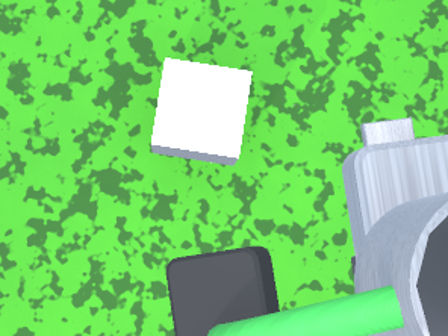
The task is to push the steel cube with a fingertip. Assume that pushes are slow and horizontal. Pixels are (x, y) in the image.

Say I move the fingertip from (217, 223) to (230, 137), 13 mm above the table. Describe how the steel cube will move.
It slides, and turns counterclockwise by about 45° (seen from above).
